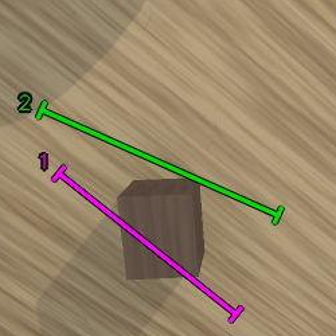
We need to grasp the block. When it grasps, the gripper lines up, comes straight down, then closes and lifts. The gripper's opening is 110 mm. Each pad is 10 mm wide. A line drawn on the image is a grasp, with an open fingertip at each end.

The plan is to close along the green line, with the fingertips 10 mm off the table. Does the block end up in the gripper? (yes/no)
no
